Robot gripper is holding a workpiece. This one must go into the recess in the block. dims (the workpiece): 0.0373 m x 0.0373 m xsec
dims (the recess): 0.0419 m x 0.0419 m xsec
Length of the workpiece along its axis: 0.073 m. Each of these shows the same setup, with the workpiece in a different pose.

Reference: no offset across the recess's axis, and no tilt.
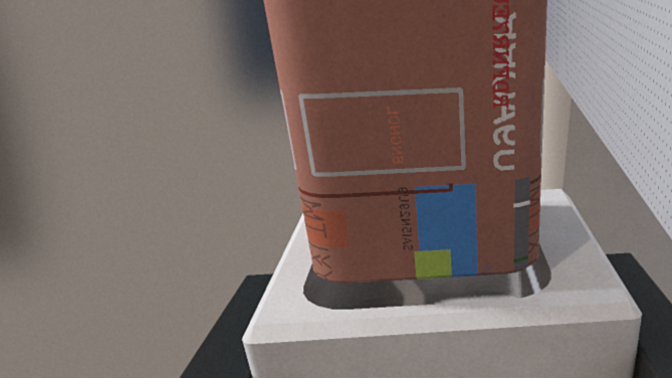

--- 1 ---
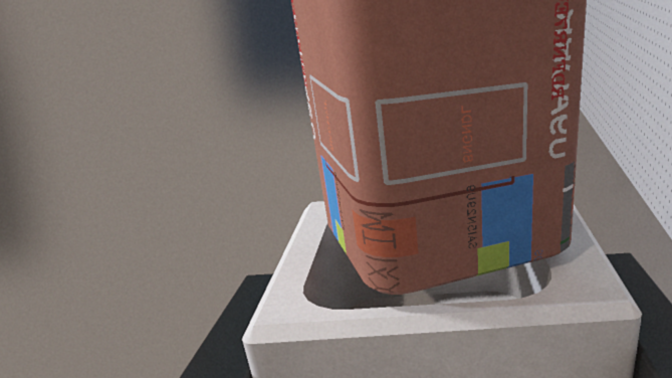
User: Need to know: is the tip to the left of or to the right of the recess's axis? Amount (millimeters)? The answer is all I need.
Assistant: 2.9 mm right

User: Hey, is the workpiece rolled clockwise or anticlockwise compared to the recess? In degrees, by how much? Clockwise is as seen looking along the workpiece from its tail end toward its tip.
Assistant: 21° anticlockwise

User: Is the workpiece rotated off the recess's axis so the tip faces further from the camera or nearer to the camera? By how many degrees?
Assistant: 0°

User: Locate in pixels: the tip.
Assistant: [443, 233]

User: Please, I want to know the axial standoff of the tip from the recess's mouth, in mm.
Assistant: 2.5

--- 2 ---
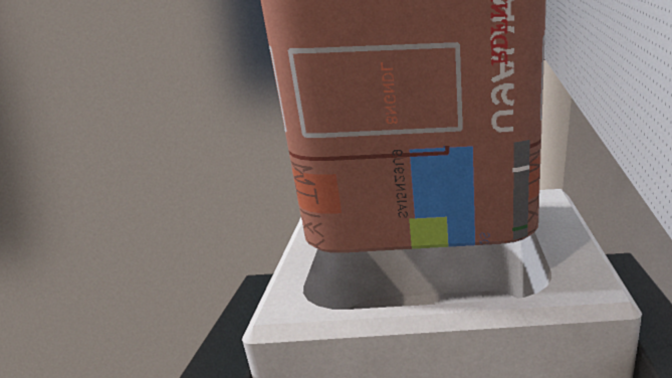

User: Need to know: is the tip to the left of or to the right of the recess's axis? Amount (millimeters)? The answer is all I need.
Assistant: 0.3 mm left

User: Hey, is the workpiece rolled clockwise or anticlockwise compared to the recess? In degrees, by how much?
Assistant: 0°

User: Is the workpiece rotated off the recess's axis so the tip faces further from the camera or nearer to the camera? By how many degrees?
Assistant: 0°

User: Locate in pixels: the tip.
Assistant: [423, 205]

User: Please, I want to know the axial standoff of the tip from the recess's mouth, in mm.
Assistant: 8.4

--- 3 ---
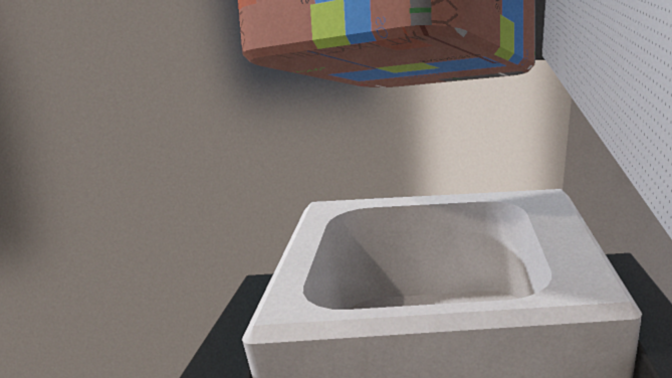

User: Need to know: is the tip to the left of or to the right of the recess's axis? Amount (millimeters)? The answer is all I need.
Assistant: 2.6 mm left

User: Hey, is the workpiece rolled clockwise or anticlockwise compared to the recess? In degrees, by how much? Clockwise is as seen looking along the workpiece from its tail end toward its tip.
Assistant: 30° clockwise

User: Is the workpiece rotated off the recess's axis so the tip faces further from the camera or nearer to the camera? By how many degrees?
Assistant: 18° nearer

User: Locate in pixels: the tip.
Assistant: [399, 67]

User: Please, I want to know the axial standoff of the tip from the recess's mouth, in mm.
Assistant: 31.9

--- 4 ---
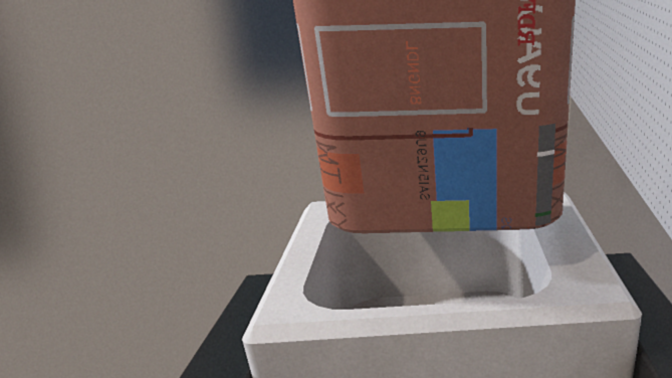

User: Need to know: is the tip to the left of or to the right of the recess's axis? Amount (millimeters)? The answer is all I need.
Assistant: 4.3 mm right

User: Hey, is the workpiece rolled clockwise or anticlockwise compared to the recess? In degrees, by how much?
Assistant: 4° clockwise

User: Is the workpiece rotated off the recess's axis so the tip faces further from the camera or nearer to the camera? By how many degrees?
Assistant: 1° further

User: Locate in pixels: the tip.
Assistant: [448, 189]

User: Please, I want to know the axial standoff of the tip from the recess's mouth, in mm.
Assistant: 11.0

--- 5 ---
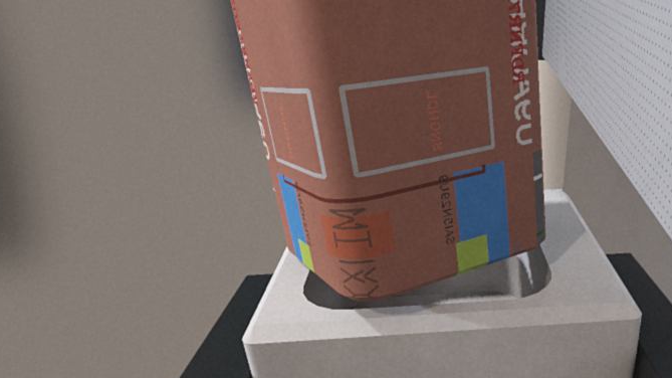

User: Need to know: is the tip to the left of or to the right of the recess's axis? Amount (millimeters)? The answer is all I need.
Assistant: 2.8 mm left

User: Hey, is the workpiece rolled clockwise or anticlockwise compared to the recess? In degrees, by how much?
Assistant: 29° anticlockwise

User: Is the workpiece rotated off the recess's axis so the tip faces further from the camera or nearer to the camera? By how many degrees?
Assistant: 7° nearer

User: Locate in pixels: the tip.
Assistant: [412, 245]

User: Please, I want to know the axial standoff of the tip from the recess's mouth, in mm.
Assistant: 2.5

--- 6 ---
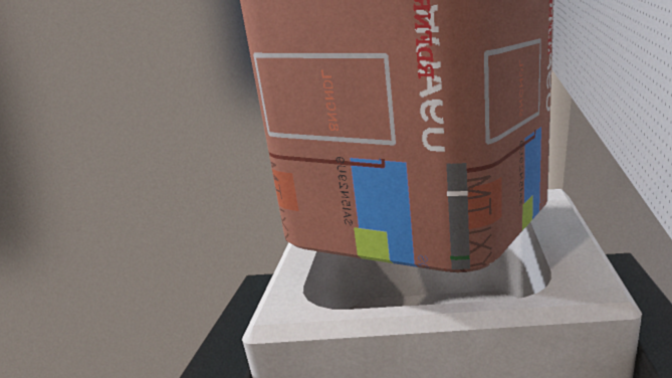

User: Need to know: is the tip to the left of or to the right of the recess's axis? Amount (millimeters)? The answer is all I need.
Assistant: 0.3 mm left

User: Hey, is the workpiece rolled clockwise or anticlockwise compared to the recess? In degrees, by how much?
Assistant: 27° clockwise

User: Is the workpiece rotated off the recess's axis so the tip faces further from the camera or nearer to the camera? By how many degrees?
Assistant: 3° nearer

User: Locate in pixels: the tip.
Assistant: [424, 220]

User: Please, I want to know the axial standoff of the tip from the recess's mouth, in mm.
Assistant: 6.9

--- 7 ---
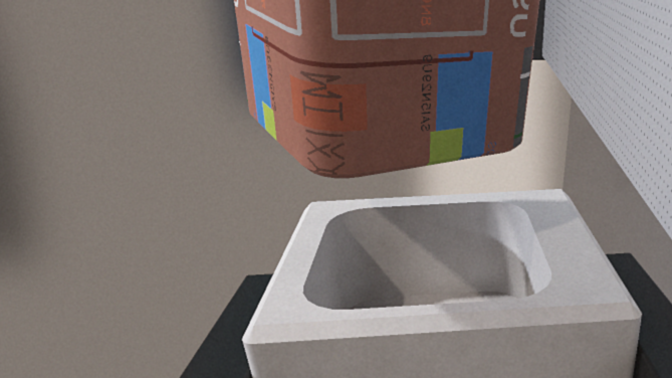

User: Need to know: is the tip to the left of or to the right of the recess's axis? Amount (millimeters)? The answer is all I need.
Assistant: 6.1 mm left

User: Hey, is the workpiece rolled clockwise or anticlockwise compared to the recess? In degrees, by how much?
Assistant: 29° anticlockwise

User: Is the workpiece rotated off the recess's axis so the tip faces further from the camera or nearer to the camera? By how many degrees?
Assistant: 4° further

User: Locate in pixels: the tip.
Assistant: [383, 129]

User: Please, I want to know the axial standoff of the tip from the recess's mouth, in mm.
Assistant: 22.1
